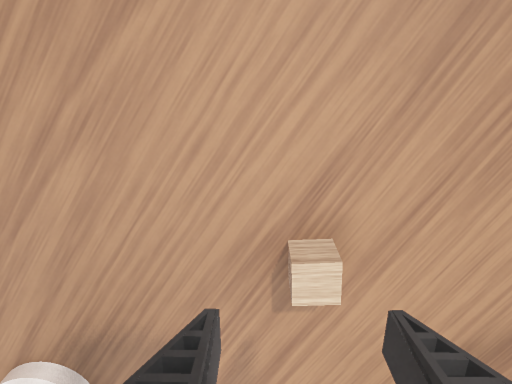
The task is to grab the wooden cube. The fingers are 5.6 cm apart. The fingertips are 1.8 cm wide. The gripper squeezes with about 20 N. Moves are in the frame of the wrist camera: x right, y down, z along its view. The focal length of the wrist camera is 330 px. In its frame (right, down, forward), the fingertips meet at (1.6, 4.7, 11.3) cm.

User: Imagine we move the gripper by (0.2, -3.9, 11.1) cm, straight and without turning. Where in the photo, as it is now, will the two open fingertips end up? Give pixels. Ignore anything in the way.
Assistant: (240, 203) and (323, 204)

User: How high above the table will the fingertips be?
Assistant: 2.0 cm

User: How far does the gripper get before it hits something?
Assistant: All the way

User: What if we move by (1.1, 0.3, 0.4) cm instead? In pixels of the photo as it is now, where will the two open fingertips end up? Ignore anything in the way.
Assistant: (252, 334) and (411, 335)

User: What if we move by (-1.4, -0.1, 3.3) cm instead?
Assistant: (198, 295) and (324, 296)
